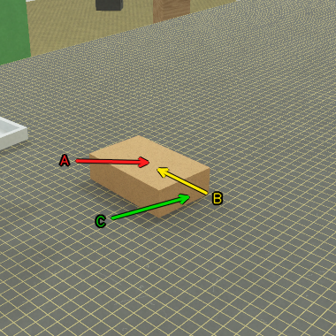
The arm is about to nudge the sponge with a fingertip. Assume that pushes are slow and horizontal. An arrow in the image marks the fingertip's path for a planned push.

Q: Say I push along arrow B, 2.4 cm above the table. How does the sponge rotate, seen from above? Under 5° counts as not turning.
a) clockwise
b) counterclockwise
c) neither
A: c
